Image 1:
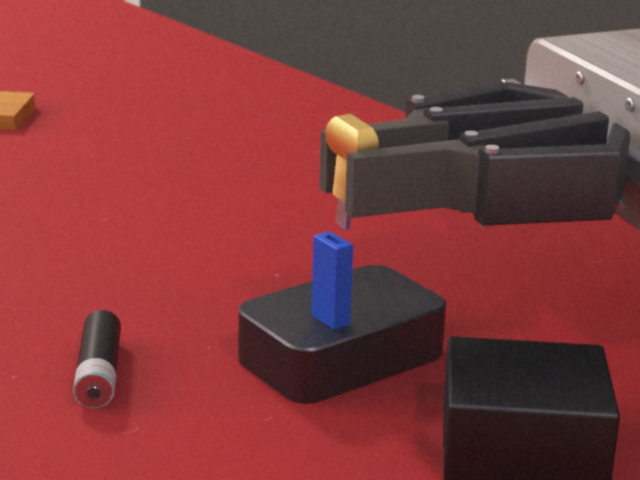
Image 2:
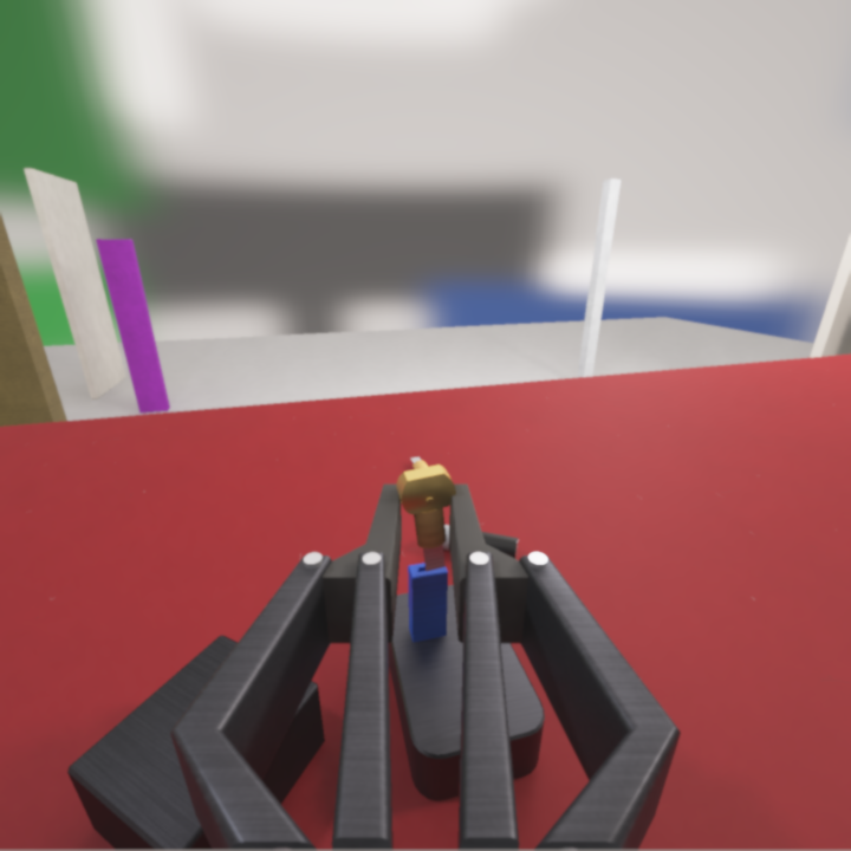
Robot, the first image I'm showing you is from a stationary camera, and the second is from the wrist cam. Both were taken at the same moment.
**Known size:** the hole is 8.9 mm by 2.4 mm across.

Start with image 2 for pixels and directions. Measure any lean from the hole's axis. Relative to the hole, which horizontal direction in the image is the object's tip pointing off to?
Right
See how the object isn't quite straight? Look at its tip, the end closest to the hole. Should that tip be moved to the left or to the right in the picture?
Left
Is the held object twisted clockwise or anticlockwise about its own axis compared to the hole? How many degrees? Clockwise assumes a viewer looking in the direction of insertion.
Clockwise, 1°
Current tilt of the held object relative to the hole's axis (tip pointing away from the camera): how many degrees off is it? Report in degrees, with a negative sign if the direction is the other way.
2
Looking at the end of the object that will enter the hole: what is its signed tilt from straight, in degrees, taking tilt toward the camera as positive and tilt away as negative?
-2°
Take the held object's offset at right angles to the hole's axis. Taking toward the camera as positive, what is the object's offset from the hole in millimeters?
4.3 mm
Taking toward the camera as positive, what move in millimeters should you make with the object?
-4.3 mm
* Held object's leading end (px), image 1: [341, 225]
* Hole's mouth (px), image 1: [333, 239]
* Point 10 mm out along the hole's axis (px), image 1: [334, 213]
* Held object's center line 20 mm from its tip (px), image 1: [347, 175]
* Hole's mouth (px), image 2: [427, 568]
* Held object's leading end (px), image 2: [435, 568]
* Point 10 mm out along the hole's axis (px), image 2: [427, 546]
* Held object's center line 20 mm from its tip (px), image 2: [429, 523]
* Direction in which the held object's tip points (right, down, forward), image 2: [0.10, 0.91, 0.40]
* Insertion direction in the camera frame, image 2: [0.00, 0.93, 0.37]
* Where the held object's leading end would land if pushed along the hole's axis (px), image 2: [435, 576]
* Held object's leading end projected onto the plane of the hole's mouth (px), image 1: [341, 235]
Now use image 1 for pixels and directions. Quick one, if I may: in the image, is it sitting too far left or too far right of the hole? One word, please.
right
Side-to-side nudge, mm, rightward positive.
-2.9 mm
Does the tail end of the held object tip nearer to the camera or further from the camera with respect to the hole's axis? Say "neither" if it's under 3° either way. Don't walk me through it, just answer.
Nearer
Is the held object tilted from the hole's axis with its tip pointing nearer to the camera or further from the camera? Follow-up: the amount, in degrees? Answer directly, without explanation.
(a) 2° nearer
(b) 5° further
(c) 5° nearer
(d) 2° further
b
